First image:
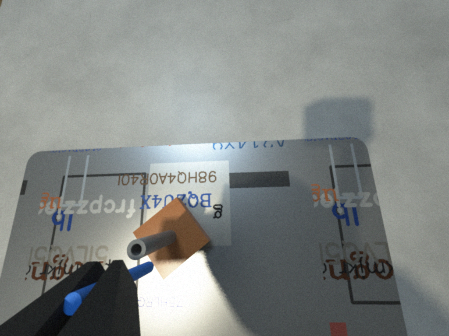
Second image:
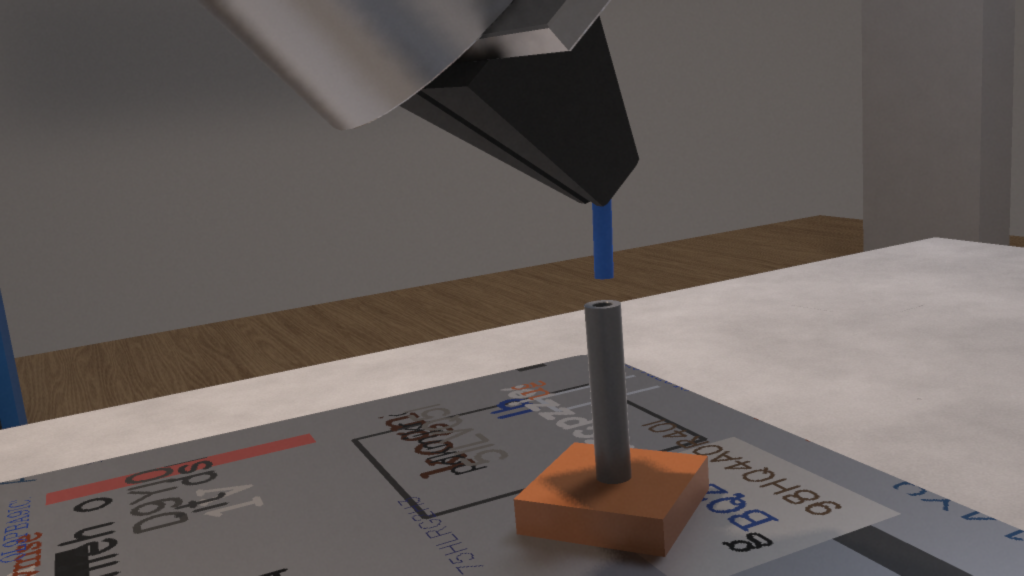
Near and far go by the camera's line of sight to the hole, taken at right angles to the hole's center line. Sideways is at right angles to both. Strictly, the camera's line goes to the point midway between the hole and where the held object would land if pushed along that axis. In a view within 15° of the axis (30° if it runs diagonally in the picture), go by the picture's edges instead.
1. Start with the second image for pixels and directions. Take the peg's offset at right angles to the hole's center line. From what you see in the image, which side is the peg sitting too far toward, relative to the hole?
The right

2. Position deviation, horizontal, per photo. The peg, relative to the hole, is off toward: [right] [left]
Right

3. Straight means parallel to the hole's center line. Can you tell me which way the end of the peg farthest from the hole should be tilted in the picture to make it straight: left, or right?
Left

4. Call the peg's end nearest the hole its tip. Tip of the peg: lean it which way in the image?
Right

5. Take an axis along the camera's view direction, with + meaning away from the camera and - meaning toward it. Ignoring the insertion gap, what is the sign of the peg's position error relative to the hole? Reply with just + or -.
-

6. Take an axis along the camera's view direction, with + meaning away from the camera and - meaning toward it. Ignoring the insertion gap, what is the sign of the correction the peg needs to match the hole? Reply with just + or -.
+

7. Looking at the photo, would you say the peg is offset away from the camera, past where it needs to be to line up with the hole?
No
